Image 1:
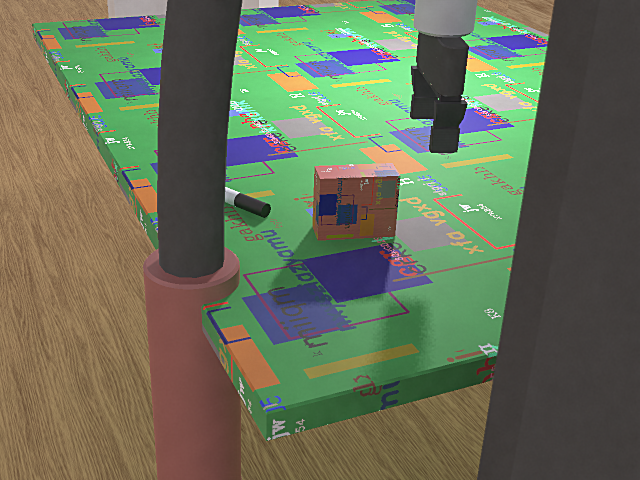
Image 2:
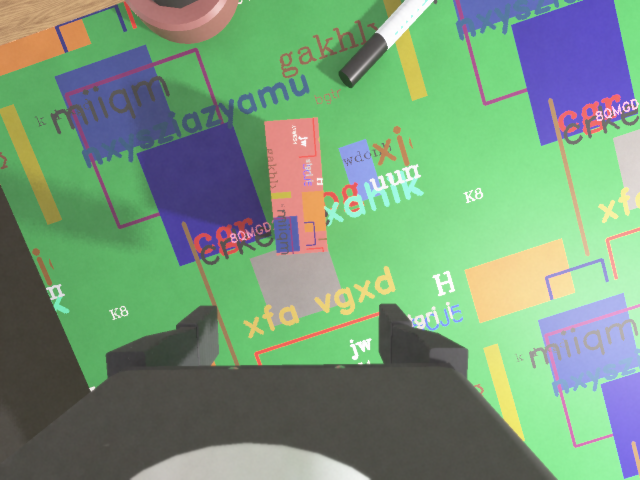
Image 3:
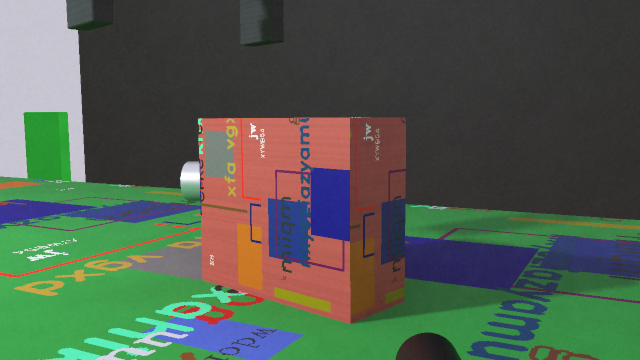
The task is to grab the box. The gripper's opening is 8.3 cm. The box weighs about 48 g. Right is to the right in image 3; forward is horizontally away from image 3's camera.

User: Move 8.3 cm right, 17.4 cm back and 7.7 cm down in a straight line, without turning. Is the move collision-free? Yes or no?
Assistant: No
